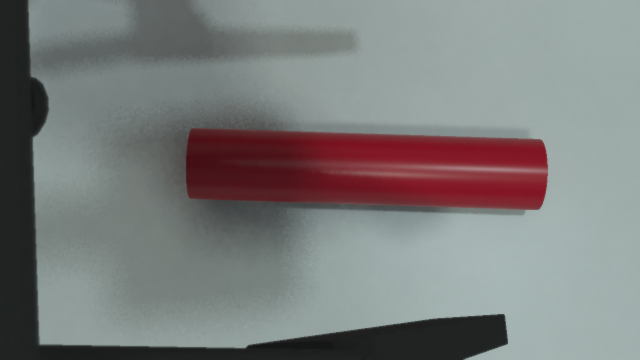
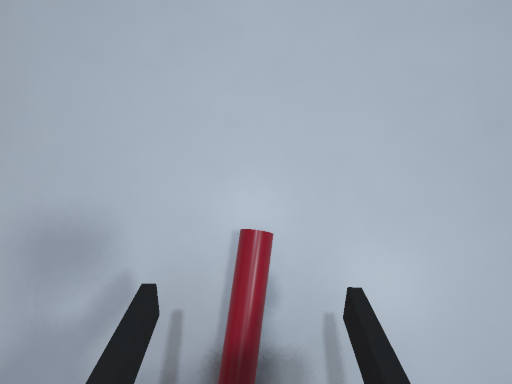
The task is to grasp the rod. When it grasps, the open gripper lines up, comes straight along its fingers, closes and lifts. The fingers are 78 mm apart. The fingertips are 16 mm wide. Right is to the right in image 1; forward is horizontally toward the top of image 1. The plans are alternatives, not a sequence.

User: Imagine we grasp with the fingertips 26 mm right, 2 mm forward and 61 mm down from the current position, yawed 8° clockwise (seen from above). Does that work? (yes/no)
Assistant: yes

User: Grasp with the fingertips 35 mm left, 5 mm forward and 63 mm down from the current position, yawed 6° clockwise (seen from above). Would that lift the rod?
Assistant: Yes

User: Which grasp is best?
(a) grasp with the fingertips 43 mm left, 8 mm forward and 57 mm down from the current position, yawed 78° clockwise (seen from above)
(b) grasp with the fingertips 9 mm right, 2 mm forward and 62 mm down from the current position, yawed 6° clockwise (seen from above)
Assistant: (b)

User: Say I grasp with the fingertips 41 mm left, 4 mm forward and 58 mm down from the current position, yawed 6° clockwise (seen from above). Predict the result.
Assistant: It's held firmly, and lifts cleanly.

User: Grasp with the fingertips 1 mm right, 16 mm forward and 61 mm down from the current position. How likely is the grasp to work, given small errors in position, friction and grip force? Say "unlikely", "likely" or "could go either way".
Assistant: likely

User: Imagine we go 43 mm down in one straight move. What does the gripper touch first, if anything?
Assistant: Nothing

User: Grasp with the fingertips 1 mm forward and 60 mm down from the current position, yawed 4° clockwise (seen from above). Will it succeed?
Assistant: Yes
